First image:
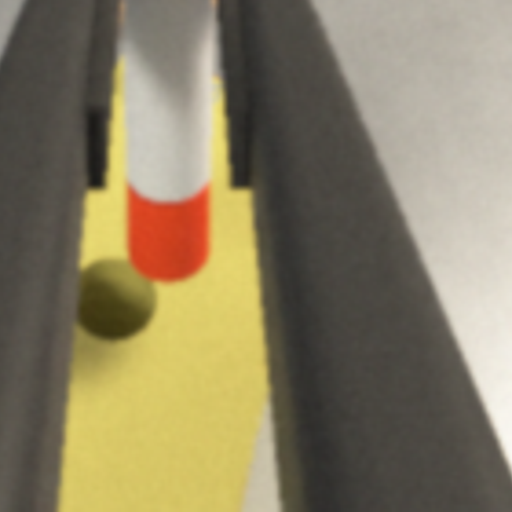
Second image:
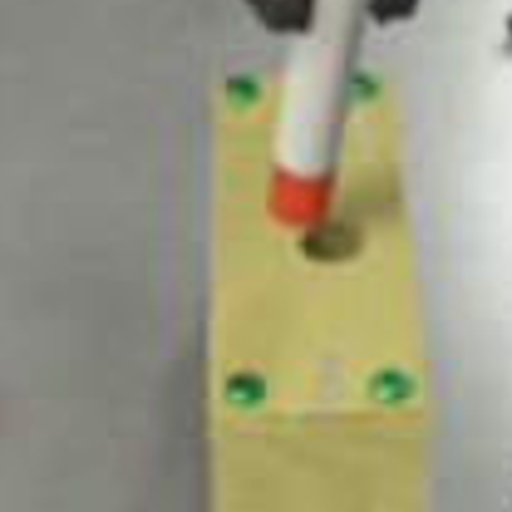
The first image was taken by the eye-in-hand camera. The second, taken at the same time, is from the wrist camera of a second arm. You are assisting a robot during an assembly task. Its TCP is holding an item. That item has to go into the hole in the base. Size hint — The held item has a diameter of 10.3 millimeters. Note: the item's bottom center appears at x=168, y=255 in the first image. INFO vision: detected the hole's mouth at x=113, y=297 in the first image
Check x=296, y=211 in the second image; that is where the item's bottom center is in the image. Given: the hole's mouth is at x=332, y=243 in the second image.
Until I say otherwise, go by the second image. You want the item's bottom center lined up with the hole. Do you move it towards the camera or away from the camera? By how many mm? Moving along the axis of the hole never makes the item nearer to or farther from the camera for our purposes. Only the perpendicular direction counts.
Away, 2.0 mm
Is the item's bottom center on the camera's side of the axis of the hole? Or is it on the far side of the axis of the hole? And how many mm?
Camera's side, 2.0 mm
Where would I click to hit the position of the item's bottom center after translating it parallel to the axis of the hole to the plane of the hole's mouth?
x=297, y=250
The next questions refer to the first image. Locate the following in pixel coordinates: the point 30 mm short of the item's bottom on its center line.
x=168, y=44
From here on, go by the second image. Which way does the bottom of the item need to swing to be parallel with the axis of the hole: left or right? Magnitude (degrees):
Right, 8 degrees
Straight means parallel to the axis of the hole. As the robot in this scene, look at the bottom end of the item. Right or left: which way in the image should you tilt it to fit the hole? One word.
right
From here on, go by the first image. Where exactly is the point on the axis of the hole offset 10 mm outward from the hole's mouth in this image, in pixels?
x=119, y=241
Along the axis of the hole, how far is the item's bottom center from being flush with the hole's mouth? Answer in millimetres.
8.3 mm
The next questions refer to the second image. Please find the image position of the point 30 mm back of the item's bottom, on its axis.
x=322, y=64
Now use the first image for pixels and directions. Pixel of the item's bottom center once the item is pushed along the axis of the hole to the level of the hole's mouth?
x=162, y=301
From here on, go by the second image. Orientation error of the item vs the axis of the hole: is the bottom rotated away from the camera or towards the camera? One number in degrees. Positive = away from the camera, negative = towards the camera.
5
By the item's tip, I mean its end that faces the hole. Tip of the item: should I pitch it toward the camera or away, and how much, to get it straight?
Toward, 5°
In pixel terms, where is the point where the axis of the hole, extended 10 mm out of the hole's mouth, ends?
x=332, y=195
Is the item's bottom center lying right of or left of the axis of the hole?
Left
